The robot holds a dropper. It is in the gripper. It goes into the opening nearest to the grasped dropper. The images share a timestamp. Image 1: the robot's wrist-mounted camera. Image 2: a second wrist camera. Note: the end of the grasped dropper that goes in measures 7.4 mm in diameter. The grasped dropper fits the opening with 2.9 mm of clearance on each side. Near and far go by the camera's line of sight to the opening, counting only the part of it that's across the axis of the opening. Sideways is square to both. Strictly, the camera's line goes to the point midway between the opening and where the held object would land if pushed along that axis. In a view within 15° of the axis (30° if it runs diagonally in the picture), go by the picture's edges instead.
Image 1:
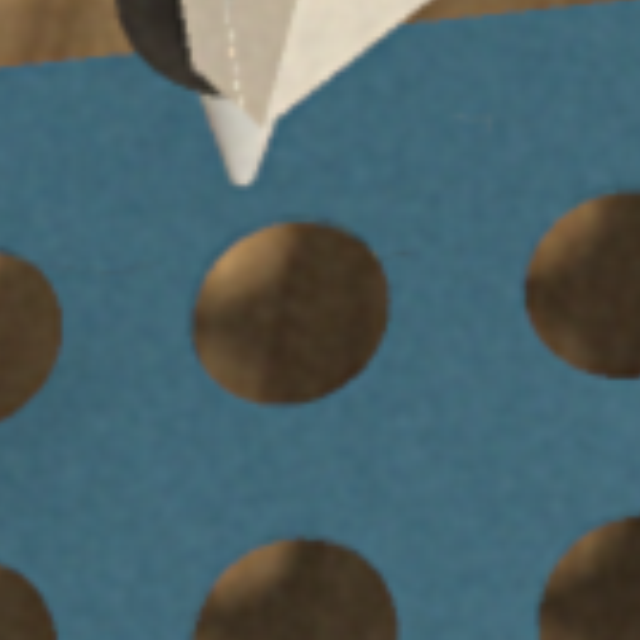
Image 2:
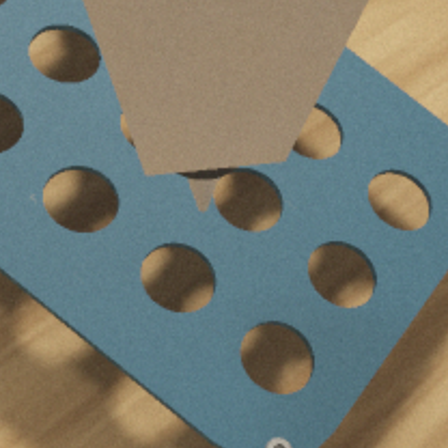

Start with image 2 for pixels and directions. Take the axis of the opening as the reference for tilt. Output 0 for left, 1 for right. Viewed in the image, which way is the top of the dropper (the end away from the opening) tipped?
0
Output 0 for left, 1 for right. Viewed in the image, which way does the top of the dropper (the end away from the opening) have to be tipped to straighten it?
1
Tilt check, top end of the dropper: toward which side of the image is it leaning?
Left
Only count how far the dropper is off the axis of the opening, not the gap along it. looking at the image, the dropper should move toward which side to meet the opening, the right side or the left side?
the right side
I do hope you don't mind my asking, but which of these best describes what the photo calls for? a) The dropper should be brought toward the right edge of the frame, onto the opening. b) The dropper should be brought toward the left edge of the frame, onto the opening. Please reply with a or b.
a
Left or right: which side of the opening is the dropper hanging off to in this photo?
left
